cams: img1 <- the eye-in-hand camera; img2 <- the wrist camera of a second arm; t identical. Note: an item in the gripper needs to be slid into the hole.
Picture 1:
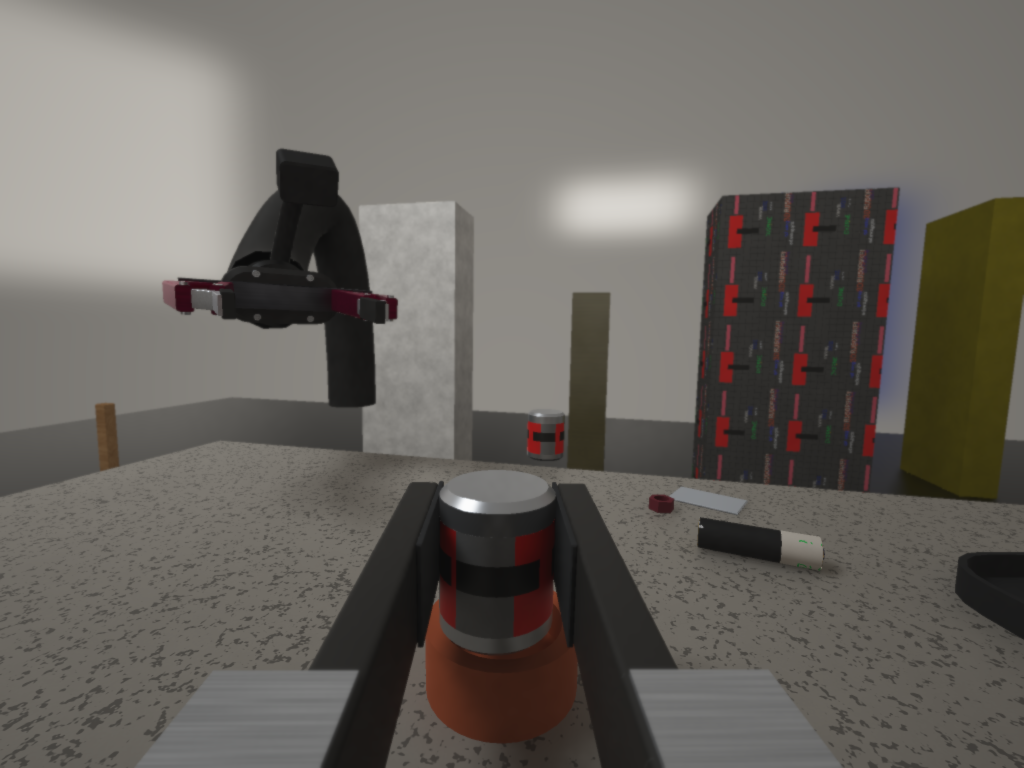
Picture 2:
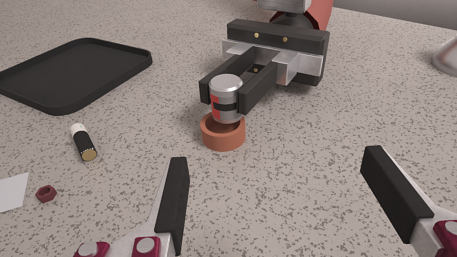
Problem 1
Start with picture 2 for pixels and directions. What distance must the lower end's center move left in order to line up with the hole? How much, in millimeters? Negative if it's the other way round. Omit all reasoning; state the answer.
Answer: +5.6

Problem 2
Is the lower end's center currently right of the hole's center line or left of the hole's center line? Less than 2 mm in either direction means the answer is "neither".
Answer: Right

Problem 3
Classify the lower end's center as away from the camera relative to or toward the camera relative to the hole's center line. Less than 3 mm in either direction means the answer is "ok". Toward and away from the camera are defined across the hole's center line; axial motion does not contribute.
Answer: Away

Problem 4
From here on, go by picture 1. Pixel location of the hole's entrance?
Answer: (502, 617)

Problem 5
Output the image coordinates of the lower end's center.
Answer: (496, 621)

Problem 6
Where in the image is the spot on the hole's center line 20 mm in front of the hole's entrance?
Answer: (503, 552)

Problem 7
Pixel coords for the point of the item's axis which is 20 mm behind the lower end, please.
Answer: (497, 552)

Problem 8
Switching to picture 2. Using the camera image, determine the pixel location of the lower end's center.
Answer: (227, 115)

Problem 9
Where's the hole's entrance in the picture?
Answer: (222, 122)

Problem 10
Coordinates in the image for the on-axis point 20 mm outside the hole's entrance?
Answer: (221, 105)

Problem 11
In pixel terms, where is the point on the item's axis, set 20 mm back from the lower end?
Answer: (226, 98)

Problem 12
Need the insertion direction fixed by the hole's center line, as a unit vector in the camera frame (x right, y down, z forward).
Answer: [0.05, 0.78, 0.62]

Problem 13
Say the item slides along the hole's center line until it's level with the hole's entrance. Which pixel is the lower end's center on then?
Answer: (228, 118)

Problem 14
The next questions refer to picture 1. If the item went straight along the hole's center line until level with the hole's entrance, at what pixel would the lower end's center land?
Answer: (495, 634)

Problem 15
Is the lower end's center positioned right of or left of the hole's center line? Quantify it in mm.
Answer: Left, 1.8 mm

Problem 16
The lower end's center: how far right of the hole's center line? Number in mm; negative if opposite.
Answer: -1.8
